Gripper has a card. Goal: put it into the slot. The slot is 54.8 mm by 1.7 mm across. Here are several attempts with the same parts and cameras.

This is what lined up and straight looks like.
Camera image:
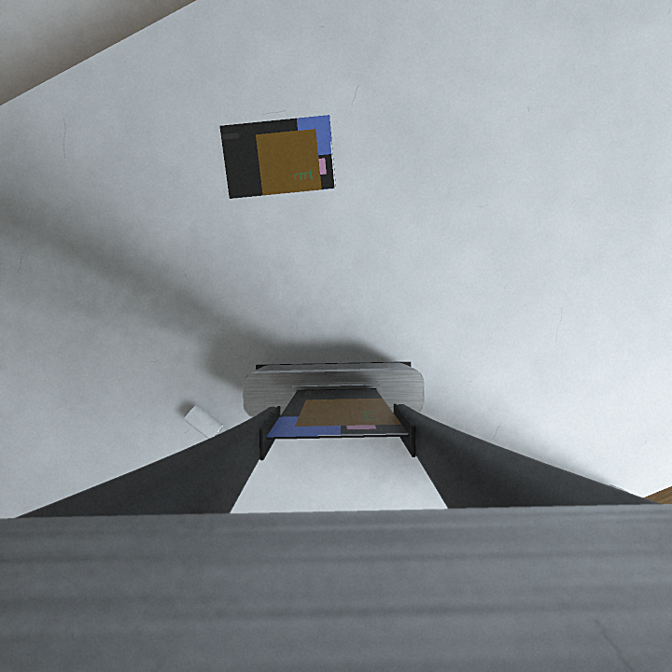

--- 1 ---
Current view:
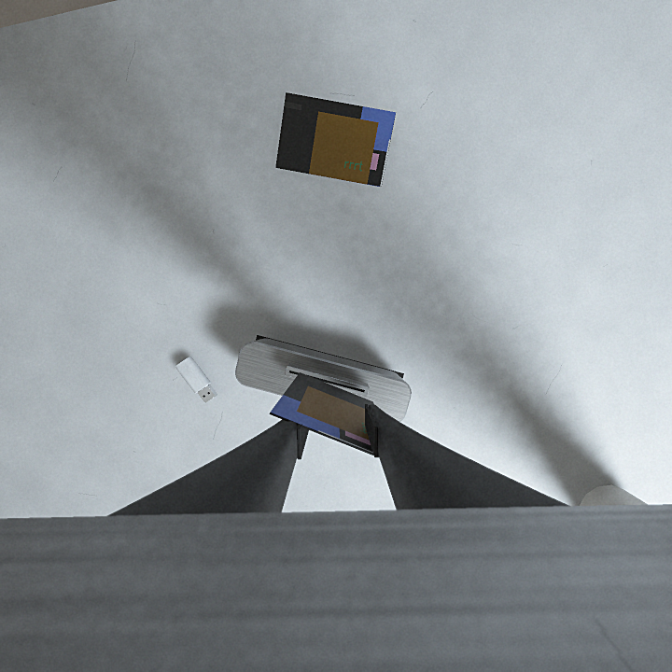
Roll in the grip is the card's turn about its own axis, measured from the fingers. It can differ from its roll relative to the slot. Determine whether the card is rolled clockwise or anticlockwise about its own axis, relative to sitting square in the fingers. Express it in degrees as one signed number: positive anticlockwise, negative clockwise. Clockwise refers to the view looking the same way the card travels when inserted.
-23

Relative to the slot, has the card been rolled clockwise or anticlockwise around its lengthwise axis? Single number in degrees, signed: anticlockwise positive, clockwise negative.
-7

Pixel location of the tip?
(336, 387)

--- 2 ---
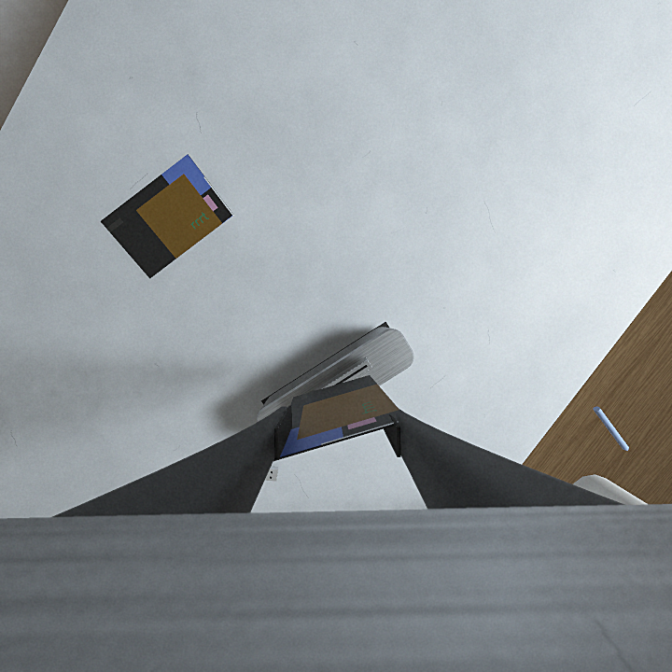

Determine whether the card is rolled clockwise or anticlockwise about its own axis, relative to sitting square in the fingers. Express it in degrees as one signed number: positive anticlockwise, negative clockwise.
14

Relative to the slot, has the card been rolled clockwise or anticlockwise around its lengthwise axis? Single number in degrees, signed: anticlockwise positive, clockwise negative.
-17

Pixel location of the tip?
(331, 386)

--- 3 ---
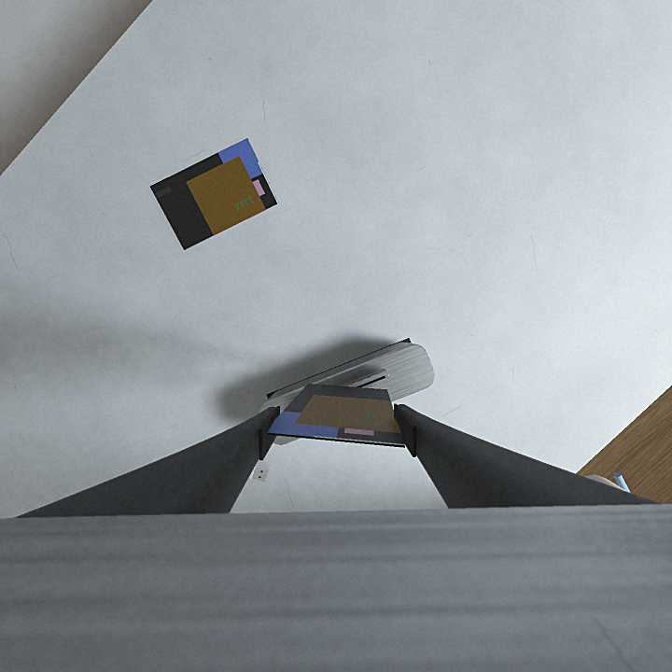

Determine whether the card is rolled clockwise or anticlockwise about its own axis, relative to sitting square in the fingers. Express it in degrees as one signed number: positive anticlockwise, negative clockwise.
-4

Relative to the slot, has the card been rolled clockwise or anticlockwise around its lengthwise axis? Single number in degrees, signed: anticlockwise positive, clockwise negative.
-25

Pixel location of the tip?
(347, 387)

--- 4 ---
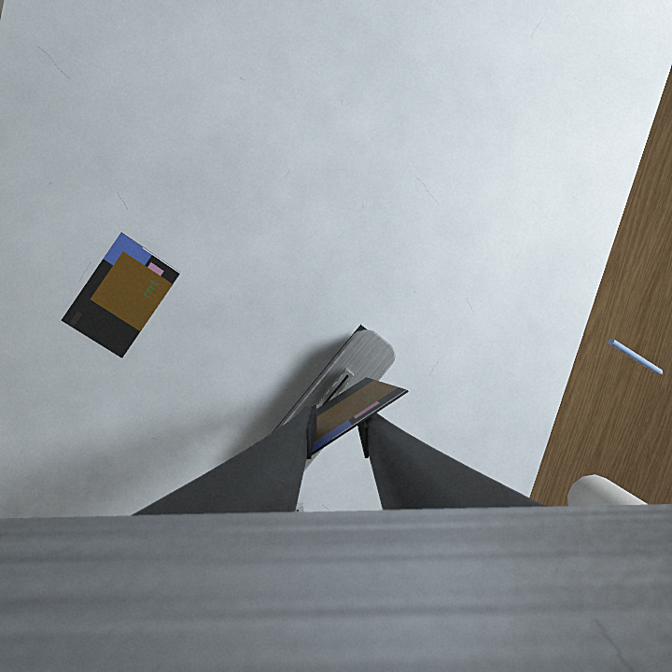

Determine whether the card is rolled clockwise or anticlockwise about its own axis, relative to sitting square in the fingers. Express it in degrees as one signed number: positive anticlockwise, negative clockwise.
31

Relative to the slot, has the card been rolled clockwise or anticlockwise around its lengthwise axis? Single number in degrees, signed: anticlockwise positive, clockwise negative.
-19

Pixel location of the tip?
(333, 398)

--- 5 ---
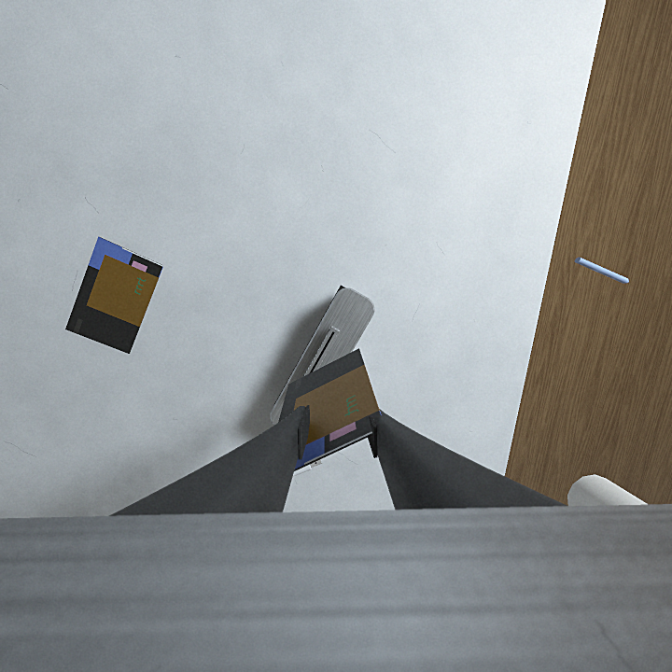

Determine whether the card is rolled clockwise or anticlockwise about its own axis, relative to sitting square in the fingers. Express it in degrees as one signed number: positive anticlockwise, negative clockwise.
27

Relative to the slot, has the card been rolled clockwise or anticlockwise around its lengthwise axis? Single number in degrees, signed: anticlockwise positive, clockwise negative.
-32

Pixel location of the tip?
(323, 366)

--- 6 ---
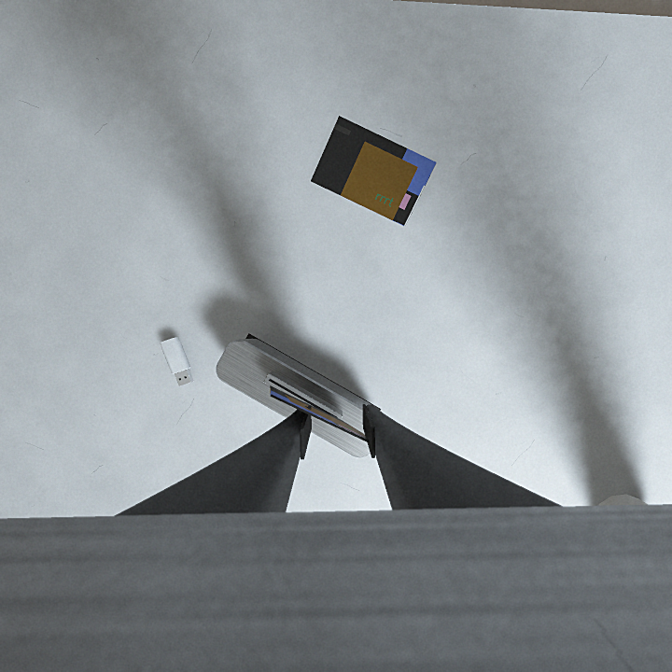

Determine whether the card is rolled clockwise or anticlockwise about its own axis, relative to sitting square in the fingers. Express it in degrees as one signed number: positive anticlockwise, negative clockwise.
-27

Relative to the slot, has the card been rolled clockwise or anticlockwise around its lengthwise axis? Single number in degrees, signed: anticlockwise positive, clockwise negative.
3

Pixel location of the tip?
(306, 403)

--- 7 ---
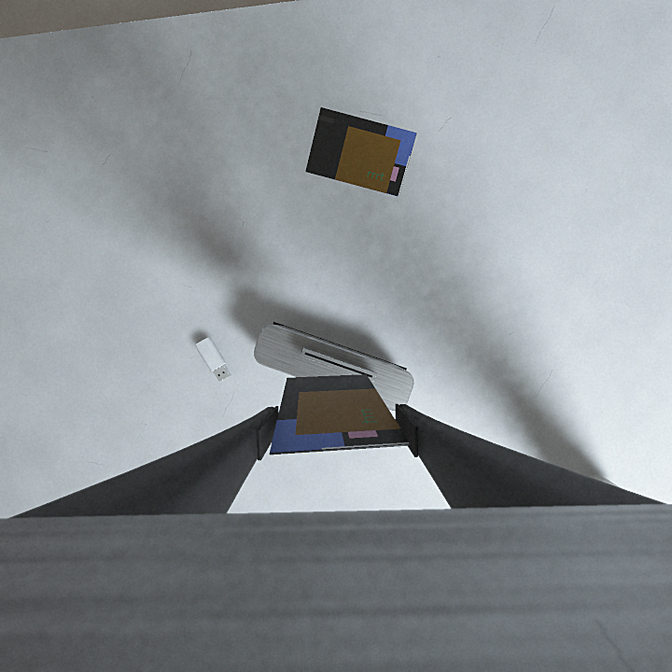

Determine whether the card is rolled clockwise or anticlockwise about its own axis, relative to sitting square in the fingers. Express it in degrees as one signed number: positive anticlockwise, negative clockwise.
0

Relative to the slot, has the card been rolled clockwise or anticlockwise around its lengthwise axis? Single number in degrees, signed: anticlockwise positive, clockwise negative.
20

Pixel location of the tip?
(327, 376)
